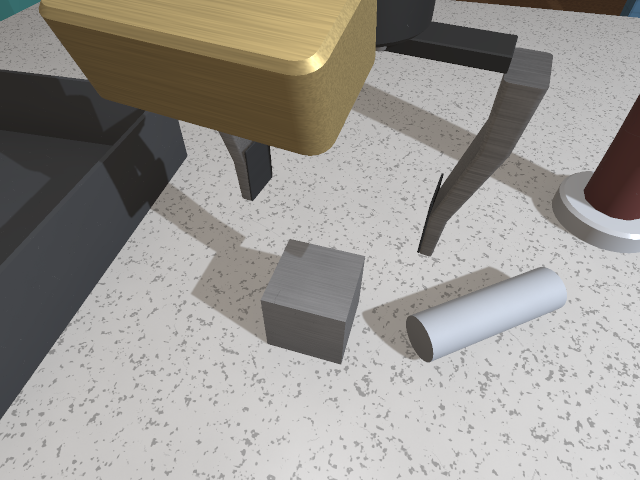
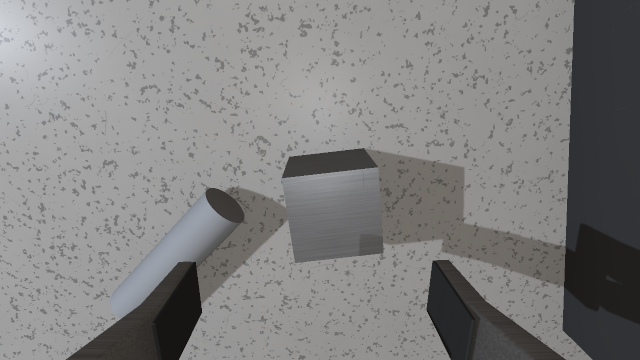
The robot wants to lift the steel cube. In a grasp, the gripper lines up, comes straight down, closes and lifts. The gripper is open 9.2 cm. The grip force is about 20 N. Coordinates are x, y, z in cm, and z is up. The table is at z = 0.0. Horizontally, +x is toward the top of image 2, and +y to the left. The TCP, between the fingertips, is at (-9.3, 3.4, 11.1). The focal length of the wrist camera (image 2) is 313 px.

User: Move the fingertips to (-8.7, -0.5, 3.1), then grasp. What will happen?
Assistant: A finger hits the steel cube on the way in.

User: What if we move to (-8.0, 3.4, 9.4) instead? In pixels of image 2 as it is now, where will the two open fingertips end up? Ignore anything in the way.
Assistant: (209, 237) and (418, 236)

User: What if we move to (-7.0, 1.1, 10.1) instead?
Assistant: (257, 223) and (481, 222)

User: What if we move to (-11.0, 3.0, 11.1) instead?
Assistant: (212, 322) and (433, 320)

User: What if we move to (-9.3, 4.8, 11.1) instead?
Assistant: (162, 288) and (392, 286)
